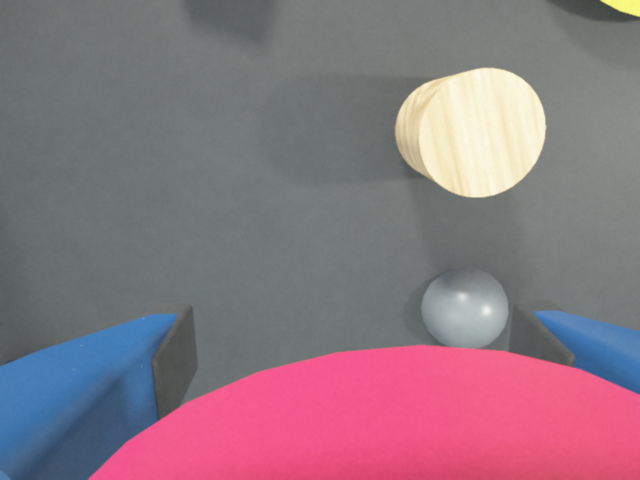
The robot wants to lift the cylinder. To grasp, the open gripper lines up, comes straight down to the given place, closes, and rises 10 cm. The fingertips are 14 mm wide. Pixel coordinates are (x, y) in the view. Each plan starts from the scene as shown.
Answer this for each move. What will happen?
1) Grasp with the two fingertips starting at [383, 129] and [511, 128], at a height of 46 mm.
A finger hits the cylinder on the way in.
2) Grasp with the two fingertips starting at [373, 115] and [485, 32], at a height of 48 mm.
It slips out as the fingers close.
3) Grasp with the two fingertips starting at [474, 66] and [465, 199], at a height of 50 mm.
It's held firmly, and lifts cleanly.
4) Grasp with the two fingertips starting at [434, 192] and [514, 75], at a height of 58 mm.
It's held firmly, and lifts cleanly.
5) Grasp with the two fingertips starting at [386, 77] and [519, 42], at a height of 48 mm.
It slips out as the fingers close.
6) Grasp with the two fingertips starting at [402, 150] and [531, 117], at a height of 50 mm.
It's held firmly, and lifts cleanly.
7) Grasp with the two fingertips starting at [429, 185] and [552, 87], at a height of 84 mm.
The fingers miss it, and close on air.
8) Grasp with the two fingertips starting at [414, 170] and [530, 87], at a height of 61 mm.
It's held firmly, and lifts cleanly.
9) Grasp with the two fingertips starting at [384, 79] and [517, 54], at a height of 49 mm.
It slips out as the fingers close.
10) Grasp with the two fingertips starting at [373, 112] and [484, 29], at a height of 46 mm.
It slips out as the fingers close.
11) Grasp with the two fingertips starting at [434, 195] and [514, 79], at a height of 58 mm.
It's held firmly, and lifts cleanly.
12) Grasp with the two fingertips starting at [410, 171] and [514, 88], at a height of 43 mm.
It's held firmly, and lifts cleanly.
